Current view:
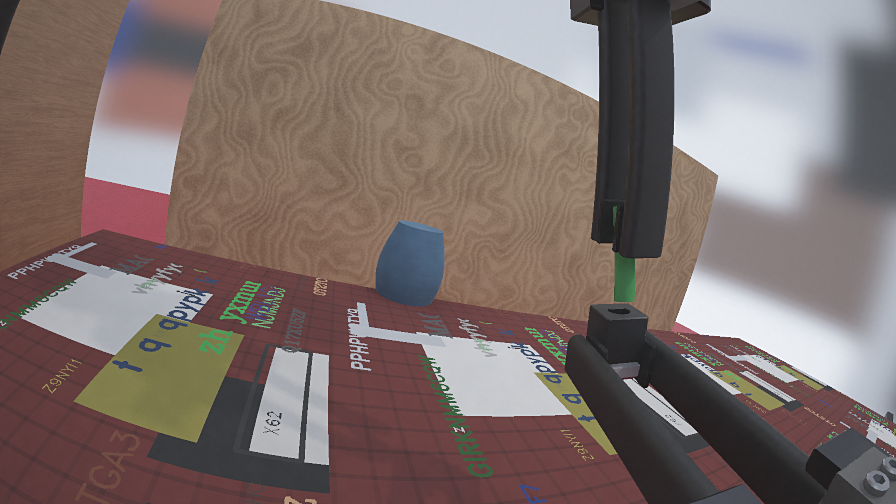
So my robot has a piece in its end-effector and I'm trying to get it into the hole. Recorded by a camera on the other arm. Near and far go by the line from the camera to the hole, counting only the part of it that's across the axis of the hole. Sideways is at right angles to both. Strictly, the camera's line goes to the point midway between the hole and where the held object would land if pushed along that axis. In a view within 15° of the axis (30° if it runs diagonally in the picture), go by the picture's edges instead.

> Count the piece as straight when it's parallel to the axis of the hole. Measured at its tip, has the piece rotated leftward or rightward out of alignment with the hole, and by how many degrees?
Rightward, 6°
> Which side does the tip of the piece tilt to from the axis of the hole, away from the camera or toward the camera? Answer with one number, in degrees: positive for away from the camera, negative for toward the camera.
-10
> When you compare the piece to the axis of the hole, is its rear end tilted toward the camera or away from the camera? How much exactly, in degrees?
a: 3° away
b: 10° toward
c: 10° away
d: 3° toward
c
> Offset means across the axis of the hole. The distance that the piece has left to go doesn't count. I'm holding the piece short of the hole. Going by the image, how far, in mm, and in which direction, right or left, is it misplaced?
1 mm, right
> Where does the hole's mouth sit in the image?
(618, 310)
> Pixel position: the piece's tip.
(624, 301)
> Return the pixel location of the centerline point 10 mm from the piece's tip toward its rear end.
(624, 271)
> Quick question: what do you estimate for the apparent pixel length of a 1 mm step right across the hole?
2.8
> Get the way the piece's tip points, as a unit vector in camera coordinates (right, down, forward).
[-0.01, 1.00, -0.04]
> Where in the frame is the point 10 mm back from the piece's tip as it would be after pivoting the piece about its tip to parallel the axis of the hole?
(627, 272)
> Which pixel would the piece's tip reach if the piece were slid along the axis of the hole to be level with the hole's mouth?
(622, 312)
